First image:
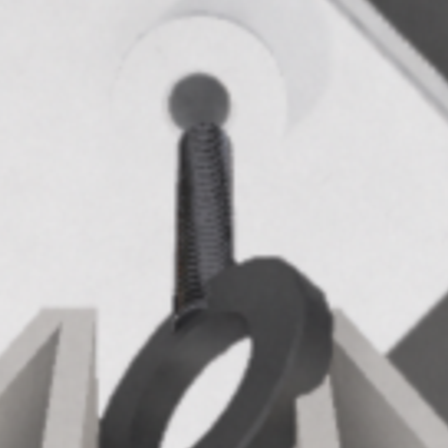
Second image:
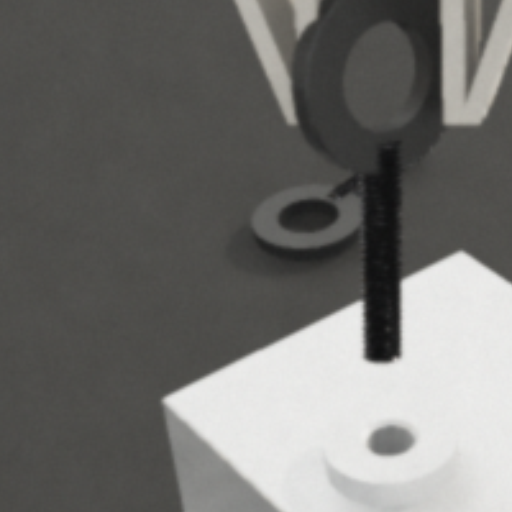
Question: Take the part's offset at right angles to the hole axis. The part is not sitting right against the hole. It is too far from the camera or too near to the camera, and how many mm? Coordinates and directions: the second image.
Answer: Too far from the camera, by 1 mm.
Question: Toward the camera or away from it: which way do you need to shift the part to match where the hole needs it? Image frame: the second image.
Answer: Toward
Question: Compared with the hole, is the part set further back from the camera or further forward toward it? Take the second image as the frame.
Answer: Further back
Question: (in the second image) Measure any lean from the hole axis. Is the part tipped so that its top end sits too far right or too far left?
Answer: right
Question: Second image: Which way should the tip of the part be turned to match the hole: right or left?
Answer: Right
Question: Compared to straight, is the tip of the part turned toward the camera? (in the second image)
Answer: Yes
